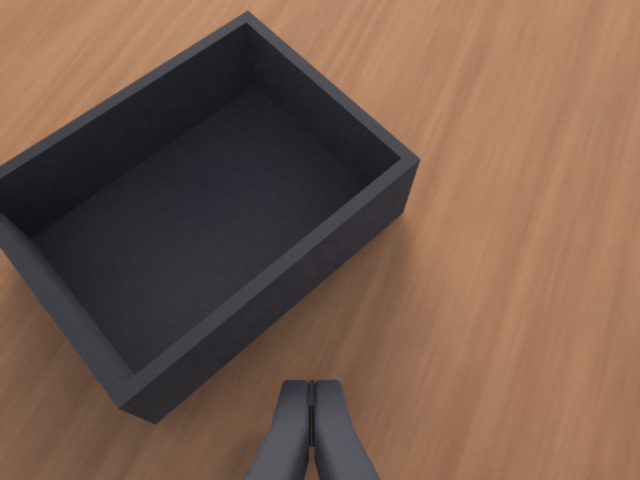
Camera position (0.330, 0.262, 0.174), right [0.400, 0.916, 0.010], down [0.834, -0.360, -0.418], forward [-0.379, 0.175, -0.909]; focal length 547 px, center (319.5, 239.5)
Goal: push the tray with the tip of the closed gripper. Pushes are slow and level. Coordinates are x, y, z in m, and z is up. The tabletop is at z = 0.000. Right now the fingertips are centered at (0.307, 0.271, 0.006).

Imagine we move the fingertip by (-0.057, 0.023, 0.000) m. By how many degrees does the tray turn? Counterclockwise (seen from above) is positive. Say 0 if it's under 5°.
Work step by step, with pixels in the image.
The push goes from (311, 399) to (306, 215).
In the image, it goes mostly up.
The center of mass is at (207, 210). Projected to the push's height, it's at (210, 218).
The push's line passes right of the center of mass.
Pushing up, right of the center of mass, turns it counterclockwise.
Answer: 25

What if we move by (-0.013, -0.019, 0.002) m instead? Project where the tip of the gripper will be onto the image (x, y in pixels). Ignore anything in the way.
(236, 383)
